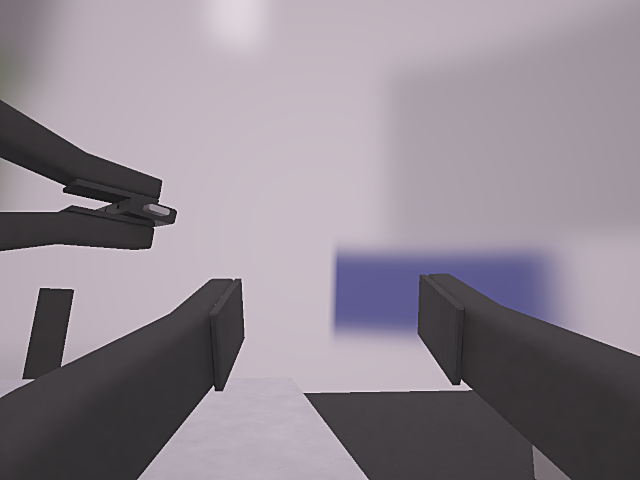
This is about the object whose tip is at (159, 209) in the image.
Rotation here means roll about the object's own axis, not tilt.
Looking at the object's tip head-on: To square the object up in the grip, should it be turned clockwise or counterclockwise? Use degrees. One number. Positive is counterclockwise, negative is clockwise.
4
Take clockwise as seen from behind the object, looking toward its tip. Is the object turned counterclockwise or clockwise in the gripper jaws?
counterclockwise
